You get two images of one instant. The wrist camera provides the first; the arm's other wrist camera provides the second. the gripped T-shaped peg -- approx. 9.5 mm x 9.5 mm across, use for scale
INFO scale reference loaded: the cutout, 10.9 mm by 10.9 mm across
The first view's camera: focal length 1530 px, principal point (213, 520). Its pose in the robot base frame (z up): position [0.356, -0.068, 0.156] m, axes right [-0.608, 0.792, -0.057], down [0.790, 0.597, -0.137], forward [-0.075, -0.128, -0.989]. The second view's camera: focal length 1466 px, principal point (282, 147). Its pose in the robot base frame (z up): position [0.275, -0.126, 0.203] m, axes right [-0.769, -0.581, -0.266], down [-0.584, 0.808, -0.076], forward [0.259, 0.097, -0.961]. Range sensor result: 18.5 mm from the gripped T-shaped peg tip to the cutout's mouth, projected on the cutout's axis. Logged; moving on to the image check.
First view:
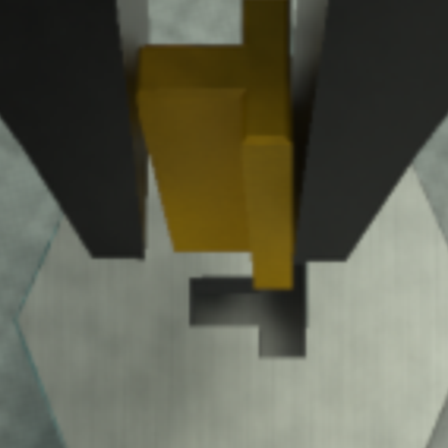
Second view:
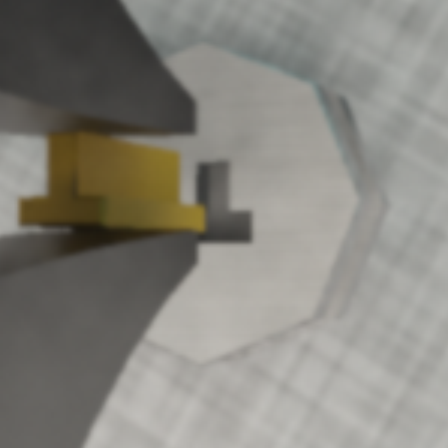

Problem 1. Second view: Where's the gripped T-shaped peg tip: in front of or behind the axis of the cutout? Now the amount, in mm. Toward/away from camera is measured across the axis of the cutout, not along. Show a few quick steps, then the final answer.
The second view: tip at (167, 192), cutout at (213, 202)
The first view: tip at (233, 233), cutout at (248, 301)
Let g be the gap along the axis, d the offset away from the second view's camera, and s the offset downward in the second view
s ≈ -0.6 mm
In the second view it looks 5.5 mm out along the axis: 0.31 g + 0.95 d = 5.5
In the first view it looks 5.6 mm out along the axis: 0.28 g - 0.93 d - 0.25 s = 5.6
Solving: g = 18.6 mm, d = -0.3 mm
Final answer: 0.3 mm in front
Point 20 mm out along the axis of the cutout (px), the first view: (239, 231)
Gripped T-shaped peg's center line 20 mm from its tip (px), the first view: (221, 138)
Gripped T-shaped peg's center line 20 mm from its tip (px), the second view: (103, 183)
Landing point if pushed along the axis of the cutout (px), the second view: (215, 198)
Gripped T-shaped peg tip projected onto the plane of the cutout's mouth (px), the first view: (242, 297)
